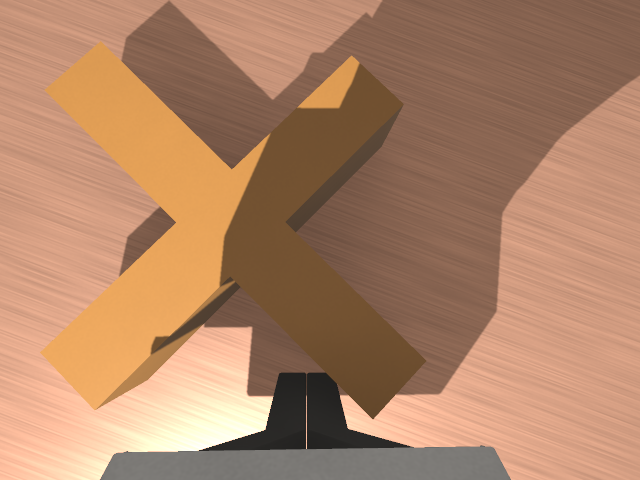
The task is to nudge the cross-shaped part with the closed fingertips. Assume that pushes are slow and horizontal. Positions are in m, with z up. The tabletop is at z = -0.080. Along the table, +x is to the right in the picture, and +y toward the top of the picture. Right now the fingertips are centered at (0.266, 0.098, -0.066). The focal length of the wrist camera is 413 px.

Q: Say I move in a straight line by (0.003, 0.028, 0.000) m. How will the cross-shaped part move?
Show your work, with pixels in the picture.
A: The push goes from (306, 388) to (315, 293).
In the picture, it goes mostly up.
The center of mass is at (241, 231).
The push's line passes right of the center of mass.
Pushing up, right of the center of mass, turns it counterclockwise.
Answer: It slides, and turns counterclockwise by about 20° (seen from above).
